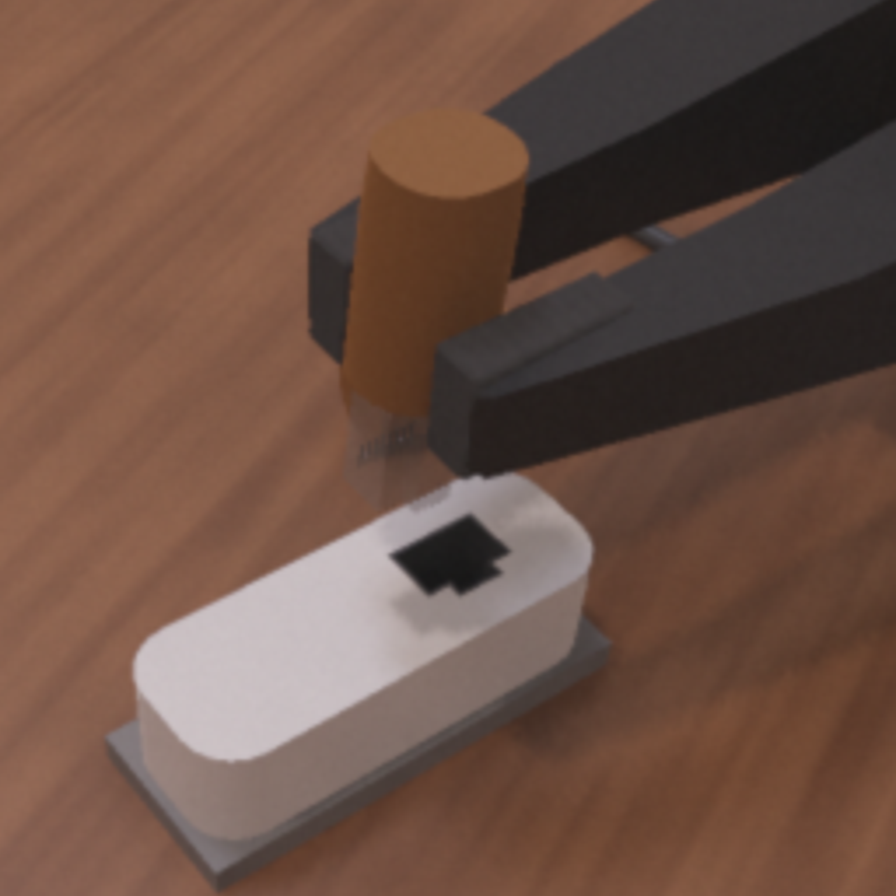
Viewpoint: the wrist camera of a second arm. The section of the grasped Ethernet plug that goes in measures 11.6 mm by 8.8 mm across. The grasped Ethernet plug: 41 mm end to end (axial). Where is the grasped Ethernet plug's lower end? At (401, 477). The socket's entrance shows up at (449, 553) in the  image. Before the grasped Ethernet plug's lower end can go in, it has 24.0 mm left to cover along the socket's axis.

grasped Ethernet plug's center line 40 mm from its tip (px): (447, 164)
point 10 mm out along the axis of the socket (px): (456, 498)
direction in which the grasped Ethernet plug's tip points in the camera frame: [-0.11, 0.62, 0.78]
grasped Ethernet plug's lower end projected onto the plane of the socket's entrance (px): (390, 618)
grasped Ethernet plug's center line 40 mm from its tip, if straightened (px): (427, 168)
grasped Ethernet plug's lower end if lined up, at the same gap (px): (466, 412)
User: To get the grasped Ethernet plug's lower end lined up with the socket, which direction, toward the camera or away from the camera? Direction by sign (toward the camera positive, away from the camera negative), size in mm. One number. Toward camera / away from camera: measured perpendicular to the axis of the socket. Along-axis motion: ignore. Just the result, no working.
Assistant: -11.9
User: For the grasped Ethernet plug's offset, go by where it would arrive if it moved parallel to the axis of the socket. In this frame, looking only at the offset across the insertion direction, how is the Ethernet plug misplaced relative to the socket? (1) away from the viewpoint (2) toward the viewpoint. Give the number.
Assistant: 2
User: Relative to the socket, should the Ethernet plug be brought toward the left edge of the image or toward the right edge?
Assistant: It should be brought toward the right edge.
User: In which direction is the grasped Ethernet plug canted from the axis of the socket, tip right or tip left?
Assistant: left
